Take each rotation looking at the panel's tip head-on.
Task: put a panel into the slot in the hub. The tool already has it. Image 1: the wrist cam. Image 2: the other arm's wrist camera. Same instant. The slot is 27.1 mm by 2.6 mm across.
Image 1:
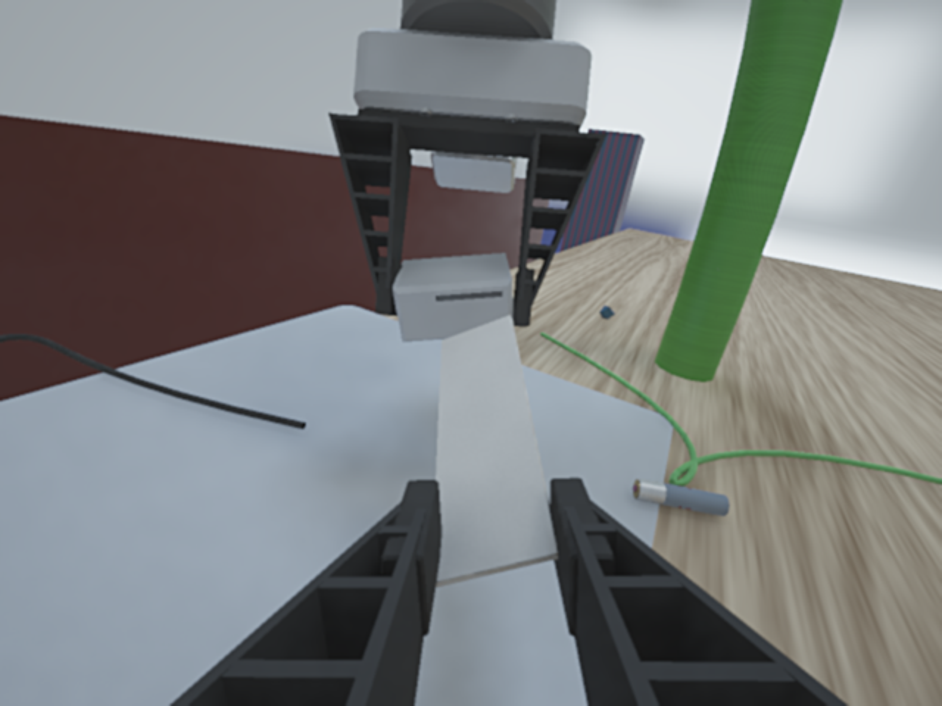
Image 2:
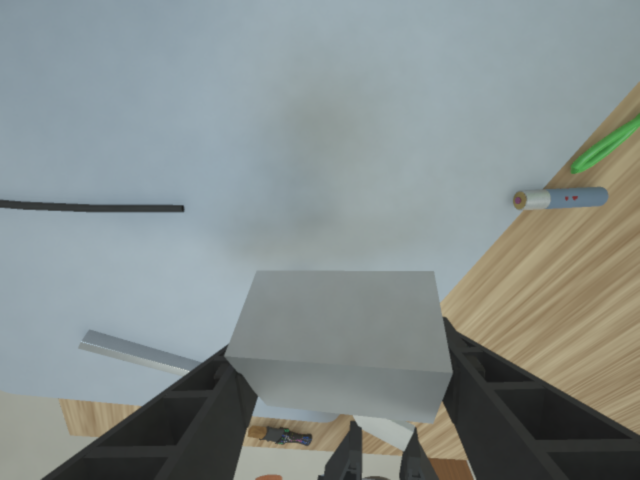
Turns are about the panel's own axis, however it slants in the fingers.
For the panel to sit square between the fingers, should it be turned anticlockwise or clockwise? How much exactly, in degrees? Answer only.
20 degrees anticlockwise
